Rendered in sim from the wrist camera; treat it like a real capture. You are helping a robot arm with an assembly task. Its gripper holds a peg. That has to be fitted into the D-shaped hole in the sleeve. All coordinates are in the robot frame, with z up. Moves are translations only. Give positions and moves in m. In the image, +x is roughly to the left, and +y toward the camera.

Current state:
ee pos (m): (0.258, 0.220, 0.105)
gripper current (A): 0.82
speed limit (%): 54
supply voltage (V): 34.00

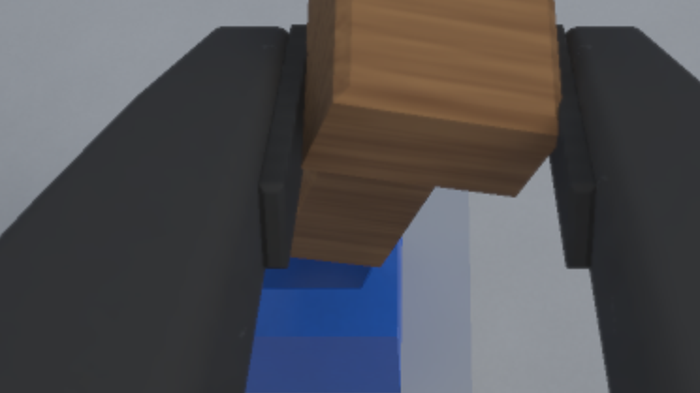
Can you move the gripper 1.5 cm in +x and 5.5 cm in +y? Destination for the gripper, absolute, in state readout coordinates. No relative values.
(0.273, 0.275, 0.105)
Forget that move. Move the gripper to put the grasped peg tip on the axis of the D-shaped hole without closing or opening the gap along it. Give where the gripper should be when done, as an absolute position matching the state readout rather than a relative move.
(0.261, 0.217, 0.105)
